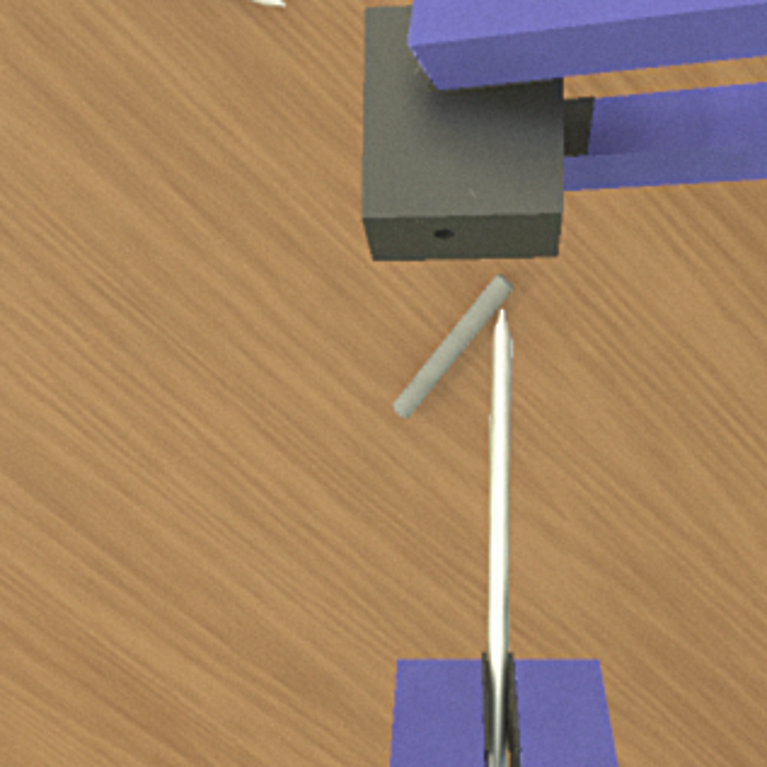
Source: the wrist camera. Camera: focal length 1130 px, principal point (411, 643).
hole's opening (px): (444, 234)
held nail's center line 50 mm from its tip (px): (497, 700)
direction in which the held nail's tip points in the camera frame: [0.02, -1.00, 0.08]
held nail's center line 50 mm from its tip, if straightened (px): (500, 700)
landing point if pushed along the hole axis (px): (503, 156)
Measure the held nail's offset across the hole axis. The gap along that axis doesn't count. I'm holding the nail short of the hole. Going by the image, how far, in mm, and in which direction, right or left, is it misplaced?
8 mm, right
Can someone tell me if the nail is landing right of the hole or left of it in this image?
It's landing right of it.
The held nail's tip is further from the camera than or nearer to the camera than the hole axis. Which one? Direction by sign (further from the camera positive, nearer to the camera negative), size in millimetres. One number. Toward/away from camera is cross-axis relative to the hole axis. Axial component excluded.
-22
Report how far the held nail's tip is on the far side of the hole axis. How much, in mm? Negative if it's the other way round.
-22
